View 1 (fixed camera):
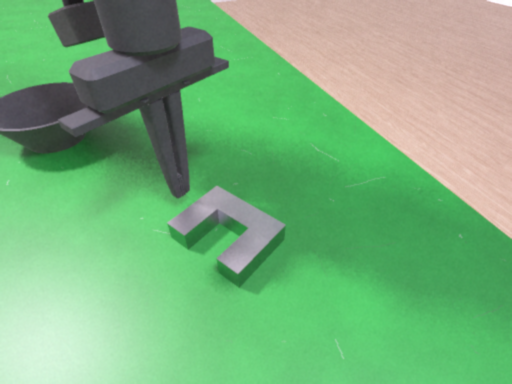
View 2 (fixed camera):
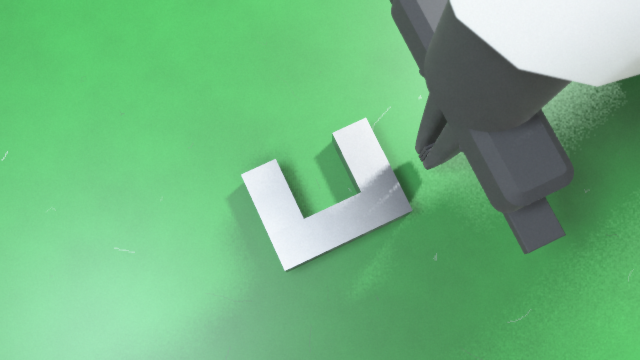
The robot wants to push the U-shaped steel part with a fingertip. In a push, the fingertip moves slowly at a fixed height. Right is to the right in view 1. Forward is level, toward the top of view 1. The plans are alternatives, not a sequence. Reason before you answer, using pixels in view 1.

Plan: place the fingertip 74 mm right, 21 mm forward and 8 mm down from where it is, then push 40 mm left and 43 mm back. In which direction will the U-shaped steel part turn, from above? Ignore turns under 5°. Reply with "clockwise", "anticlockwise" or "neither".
Center of mass: [230, 228]
Path: [264, 184] to [218, 217]
Looking along the push, its line passes 18 mm right of the center of mass.
Pushing on the right turns it counterclockwise.
Answer: anticlockwise

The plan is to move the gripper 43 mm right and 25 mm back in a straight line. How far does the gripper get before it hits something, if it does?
Path of the gripper's tip: [181, 193] to [227, 214]
Height above the table: 14 mm to 14 mm
After 18 mm, a finger hits the U-shaped steel part at [196, 201].
Answer: About 18 mm
